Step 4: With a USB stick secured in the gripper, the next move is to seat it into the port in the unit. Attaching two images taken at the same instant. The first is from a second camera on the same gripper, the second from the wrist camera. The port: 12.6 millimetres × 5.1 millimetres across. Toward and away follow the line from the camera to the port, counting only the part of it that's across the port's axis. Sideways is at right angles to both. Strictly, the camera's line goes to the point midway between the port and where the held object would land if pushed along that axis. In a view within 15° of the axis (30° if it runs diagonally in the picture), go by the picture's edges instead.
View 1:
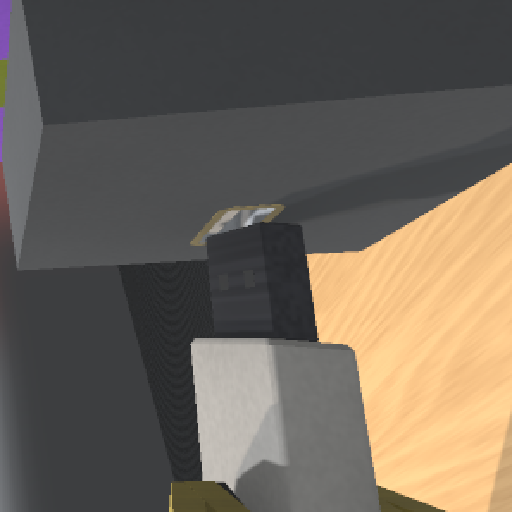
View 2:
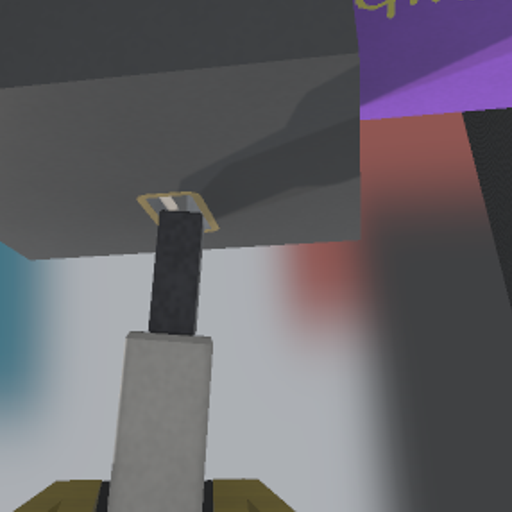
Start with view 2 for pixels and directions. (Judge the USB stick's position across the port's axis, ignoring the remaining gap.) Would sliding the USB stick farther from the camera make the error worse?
No
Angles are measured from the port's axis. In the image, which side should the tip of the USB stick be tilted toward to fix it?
Left
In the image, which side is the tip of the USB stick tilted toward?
Right
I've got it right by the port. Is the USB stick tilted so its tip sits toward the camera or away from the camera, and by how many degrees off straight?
Tip toward the camera, 10°
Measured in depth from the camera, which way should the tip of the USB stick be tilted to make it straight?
Away from the camera
